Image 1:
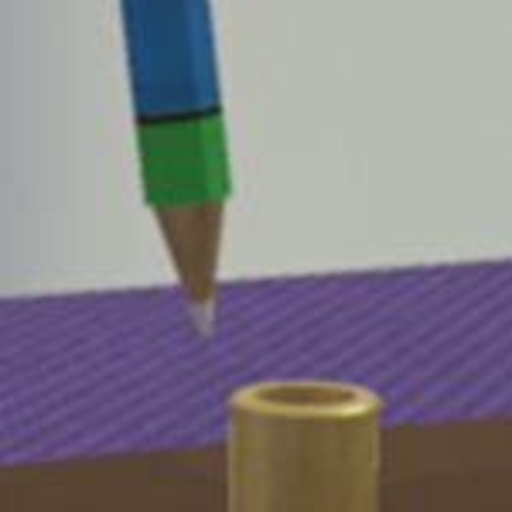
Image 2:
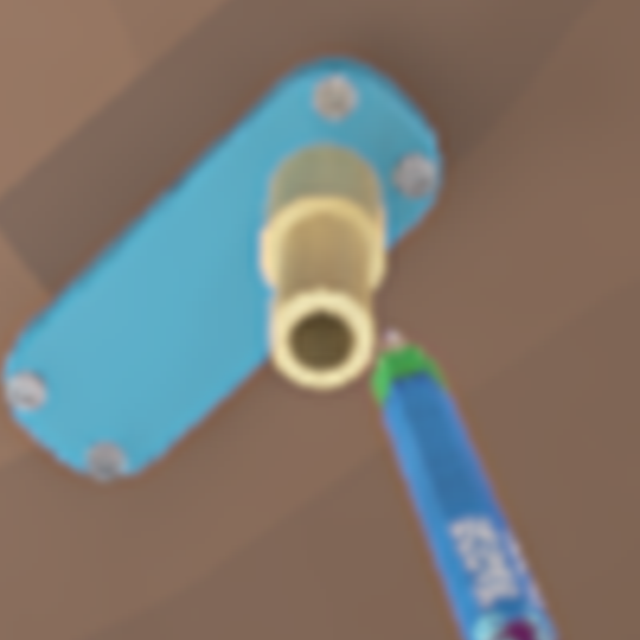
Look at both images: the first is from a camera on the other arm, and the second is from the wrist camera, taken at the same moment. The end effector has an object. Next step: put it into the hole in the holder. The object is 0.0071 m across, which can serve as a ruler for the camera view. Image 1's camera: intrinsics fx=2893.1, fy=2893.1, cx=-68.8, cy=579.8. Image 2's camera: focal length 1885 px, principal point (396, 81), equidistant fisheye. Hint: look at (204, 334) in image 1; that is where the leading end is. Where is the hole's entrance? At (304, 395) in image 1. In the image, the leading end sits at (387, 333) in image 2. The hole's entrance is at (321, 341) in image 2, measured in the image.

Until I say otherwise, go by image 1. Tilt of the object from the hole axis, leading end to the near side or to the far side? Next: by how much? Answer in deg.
Near side, 2°
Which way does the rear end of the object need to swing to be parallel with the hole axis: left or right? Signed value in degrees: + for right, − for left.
8
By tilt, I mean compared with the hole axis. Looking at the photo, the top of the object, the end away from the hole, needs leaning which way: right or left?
right
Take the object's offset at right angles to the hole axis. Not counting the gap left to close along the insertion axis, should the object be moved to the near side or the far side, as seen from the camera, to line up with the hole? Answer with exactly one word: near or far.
far
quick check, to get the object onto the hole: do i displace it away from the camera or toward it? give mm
away from the camera, 1.4 mm
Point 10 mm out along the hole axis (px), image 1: (307, 273)
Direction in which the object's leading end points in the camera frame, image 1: [0.14, 0.97, 0.21]
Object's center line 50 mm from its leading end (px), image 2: (477, 556)
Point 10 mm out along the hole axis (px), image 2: (321, 377)
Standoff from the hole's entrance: 0.0052 m
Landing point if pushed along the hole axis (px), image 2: (386, 315)
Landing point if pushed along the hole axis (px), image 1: (203, 398)
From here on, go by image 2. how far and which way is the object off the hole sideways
7.6 mm right
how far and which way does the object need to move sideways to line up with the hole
7.6 mm left
